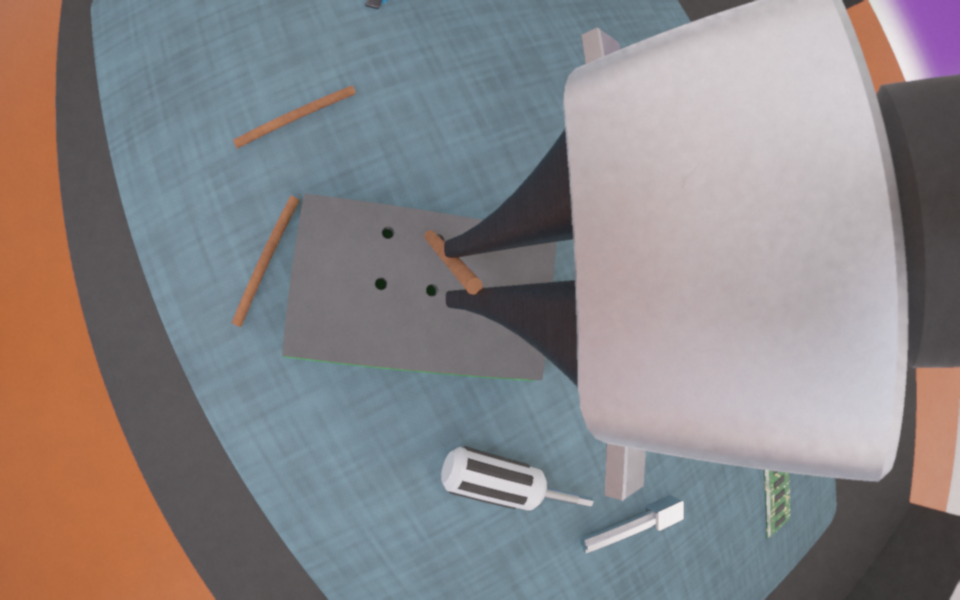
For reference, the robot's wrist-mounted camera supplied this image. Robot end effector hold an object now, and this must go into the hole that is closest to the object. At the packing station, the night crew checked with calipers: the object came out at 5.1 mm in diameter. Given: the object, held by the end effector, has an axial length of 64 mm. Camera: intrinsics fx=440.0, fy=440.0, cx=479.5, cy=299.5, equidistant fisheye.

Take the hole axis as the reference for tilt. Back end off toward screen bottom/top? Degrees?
Toward screen bottom, 23°
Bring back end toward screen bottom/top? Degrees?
Toward screen top, 23°
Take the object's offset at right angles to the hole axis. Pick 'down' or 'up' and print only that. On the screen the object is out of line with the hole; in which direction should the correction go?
down
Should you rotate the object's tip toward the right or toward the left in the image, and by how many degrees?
Toward the right, 4°
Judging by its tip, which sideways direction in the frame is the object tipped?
Left
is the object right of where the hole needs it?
no
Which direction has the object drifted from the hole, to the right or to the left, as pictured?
It has drifted to the left.
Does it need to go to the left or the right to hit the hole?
right
